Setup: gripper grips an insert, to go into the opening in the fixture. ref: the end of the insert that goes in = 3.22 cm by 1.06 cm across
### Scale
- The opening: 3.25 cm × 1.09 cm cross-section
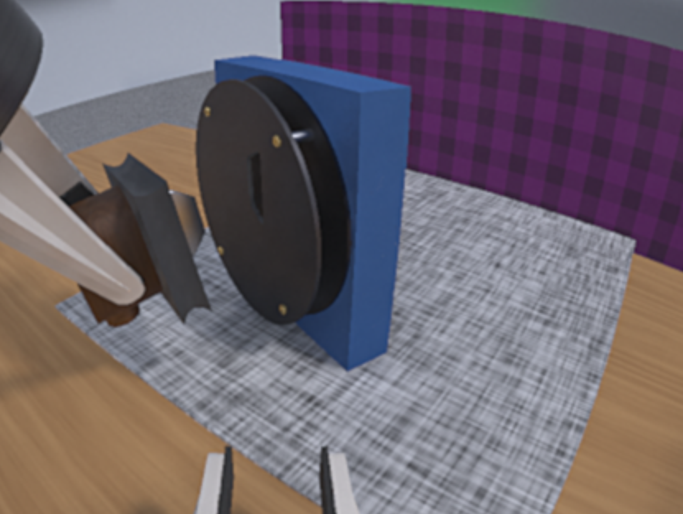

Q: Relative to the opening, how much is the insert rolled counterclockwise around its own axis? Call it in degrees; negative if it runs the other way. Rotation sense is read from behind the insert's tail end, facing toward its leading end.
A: +4

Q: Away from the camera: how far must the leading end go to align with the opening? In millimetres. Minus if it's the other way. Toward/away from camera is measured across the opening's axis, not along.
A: -3.0

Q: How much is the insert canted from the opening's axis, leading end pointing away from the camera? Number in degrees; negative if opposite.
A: -4

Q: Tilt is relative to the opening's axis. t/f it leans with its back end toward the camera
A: false

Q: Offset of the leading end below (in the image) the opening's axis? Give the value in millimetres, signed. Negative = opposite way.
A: +5.2
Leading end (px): [198, 212]
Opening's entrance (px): [254, 185]
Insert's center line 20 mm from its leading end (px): [156, 231]
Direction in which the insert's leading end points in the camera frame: [0.84, -0.43, 0.32]
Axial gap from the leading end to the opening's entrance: 27.7 mm
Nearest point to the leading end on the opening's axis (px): [197, 200]
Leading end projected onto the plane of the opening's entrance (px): [255, 197]
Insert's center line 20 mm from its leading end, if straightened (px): [154, 224]
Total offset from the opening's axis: 6.0 mm
